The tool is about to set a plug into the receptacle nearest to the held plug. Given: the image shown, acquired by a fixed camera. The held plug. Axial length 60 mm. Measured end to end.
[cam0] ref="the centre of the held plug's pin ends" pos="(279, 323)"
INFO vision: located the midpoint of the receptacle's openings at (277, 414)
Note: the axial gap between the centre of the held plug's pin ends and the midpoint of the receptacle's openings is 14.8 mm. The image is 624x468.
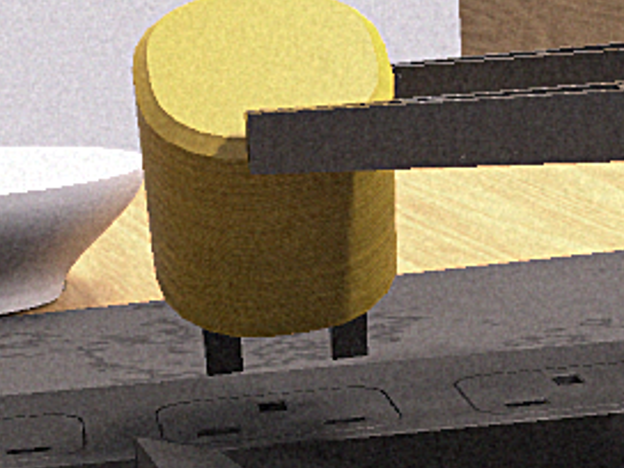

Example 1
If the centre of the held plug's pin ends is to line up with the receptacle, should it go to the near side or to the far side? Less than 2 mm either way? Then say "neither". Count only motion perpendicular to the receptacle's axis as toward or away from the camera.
near side
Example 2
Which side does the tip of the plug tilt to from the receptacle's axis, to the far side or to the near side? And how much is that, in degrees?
far side, 33.8°
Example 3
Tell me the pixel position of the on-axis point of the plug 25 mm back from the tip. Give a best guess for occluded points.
(272, 220)
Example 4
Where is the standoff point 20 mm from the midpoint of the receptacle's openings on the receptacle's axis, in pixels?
(269, 303)
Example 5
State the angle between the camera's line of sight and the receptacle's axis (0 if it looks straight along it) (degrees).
77.8°
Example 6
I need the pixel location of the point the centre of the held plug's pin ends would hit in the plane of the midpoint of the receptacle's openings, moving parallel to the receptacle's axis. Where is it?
(285, 403)
